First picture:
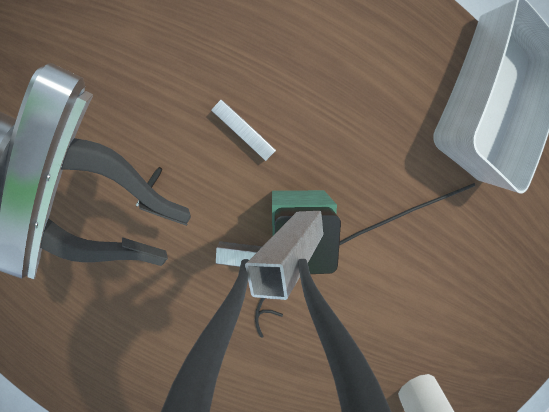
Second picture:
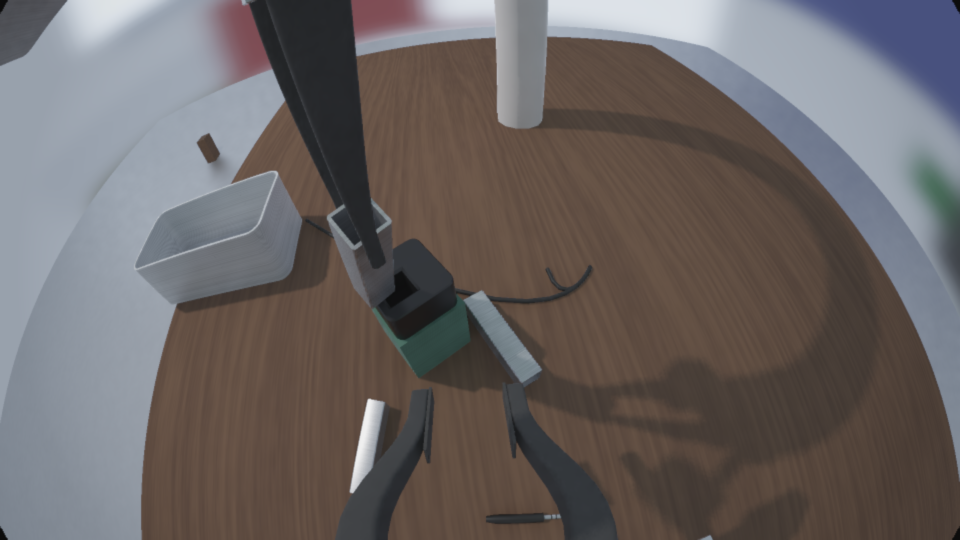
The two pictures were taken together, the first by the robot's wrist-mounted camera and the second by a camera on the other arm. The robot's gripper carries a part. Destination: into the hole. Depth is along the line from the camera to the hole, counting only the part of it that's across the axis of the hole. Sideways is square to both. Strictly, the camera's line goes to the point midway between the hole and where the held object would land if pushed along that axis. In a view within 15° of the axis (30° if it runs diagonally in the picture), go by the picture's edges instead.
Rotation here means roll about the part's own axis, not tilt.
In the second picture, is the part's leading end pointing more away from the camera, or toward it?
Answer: Away
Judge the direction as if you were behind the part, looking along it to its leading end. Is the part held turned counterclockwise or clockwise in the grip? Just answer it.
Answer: Counterclockwise
